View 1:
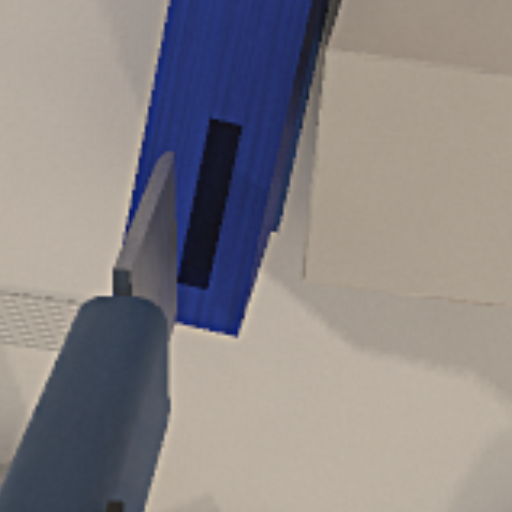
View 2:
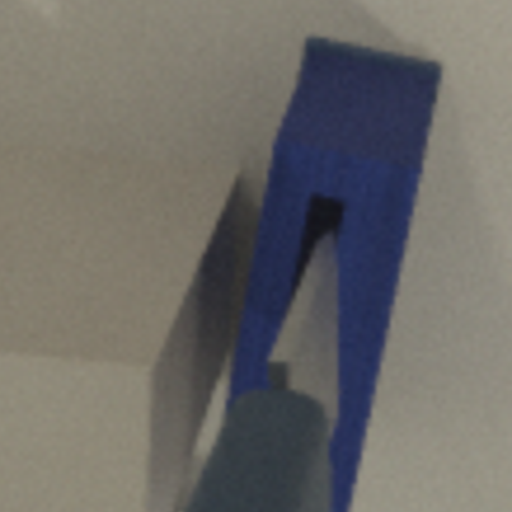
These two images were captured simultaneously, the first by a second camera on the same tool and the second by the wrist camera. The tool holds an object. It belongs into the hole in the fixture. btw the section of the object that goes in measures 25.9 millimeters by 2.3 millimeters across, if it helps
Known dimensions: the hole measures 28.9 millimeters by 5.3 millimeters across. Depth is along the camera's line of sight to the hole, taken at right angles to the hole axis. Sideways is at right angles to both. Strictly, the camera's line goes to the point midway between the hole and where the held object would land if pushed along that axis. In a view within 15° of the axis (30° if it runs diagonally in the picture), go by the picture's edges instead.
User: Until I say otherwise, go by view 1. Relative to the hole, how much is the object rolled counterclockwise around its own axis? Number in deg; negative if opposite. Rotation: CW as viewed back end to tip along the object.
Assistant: +12

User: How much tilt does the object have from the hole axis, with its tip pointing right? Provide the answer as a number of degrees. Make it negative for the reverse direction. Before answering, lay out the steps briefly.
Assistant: Tip at (172, 224)
50 mm back along its center line: (129, 348)
If it were straight, that would be at (115, 344)
The difference has a component of 14.8 px right
At about 7.63 px/mm, that's 14.8 / 7.63 = 1.9 mm
Its back end leans asin(1.9 / 50) = 2° that way, so its tip points left
Answer: -2
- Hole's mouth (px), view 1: (208, 205)
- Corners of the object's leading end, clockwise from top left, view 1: (167, 151), (175, 151), (177, 296), (170, 296)
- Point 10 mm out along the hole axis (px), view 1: (200, 224)
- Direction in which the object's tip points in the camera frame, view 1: [0.01, -0.34, 0.94]
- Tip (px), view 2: (333, 313)
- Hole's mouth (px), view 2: (310, 288)
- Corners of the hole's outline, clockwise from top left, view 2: (310, 193), (346, 200), (310, 381), (275, 374)
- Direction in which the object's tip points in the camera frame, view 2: [0.01, -0.34, 0.94]
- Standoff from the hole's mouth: 10.5 mm
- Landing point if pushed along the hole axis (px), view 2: (339, 289)
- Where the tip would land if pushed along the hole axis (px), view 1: (182, 204)

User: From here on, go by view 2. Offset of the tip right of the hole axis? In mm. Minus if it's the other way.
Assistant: +4.2

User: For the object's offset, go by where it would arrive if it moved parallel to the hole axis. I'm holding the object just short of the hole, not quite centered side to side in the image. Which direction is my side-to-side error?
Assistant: Rightward.
